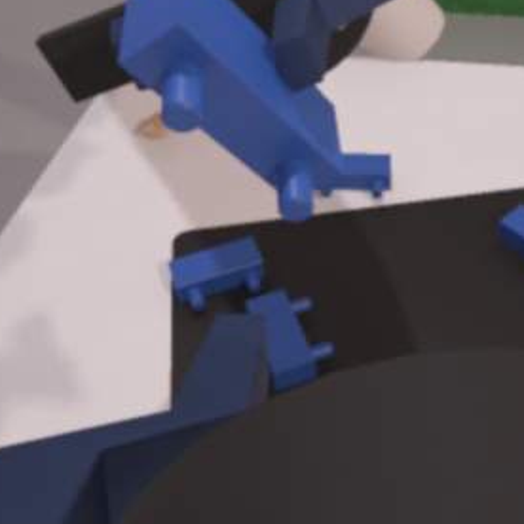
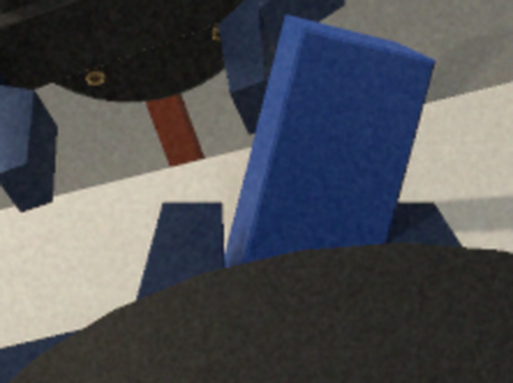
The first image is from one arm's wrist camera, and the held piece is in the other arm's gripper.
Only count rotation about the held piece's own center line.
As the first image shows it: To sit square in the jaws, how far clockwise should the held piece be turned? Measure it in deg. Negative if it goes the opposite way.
14
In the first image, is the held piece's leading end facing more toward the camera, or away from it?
Toward
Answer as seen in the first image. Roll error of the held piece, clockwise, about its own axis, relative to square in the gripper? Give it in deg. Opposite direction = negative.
-14
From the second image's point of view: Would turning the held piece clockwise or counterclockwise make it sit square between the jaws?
Counterclockwise
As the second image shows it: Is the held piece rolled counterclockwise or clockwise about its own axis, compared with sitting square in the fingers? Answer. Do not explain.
Clockwise
